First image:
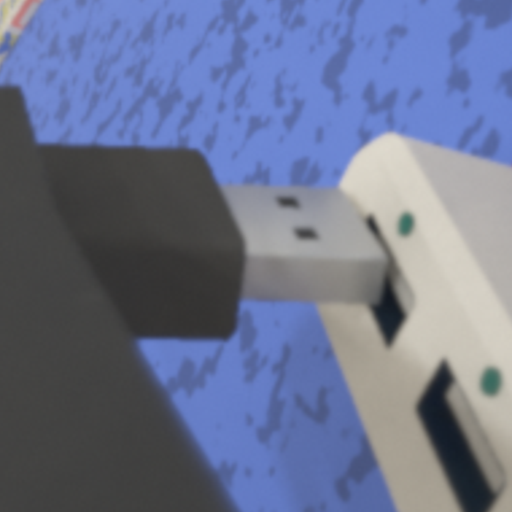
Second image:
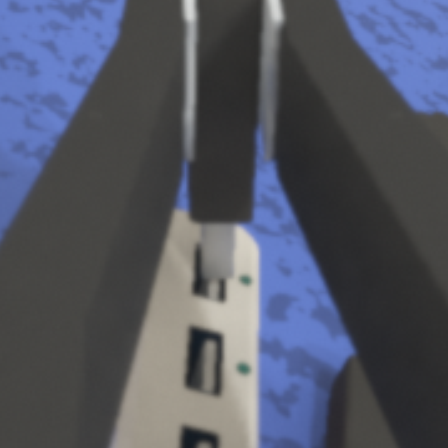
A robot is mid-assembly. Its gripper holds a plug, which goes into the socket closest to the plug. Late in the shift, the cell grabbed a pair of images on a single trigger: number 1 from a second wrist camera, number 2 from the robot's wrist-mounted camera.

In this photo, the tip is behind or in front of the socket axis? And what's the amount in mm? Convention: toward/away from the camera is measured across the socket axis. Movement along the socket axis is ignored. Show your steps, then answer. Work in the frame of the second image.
The second image: tip at (216, 253), socket at (210, 271)
The first image: tip at (361, 243), socket at (379, 278)
Let g be the gap along the axis, d the offset away from the second image's camera, and s the offset to the right in the second image
s ≈ -0.1 mm
In the second image it looks 2.9 mm out along the axis: 0.8 g + 0.6 d = 2.9
In the first image it looks -2.4 mm across the axis (down is positive): -0.64 d - 0.77 s = -2.4
Solving: g = 0.7 mm, d = 3.9 mm
Answer: 3.9 mm behind

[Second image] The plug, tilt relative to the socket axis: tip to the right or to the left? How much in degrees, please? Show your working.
Tip at (216, 253)
30 mm back along its center line: (221, 82)
If it were straight, that would be at (276, 86)
The difference has a component of 52.5 px to the left
At about 7.28 px/mm, that's 52.5 / 7.28 = 7.2 mm
Its back end leans asin(7.2 / 30) = 14° that way, so its tip points to the right
Answer: 14° right

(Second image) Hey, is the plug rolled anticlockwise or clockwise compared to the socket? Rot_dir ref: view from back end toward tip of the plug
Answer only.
anticlockwise

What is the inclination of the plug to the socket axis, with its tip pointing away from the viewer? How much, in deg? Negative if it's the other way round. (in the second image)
5
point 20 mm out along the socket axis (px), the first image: (146, 214)
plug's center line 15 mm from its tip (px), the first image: (181, 238)
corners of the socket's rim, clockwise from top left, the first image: (371, 209), (417, 301), (388, 353), (345, 258)
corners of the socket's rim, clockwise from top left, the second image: (195, 241), (228, 250), (225, 304), (191, 295)
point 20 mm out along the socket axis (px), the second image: (249, 162)
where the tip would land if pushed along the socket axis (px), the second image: (214, 257)
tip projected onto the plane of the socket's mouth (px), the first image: (369, 246)

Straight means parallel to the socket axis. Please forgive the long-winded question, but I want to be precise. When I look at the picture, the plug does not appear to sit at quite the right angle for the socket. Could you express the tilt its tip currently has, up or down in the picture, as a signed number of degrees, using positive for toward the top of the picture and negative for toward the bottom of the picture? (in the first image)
+14°

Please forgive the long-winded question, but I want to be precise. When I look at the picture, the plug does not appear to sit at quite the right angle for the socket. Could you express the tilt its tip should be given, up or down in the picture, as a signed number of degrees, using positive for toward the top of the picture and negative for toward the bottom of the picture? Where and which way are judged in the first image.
-14°
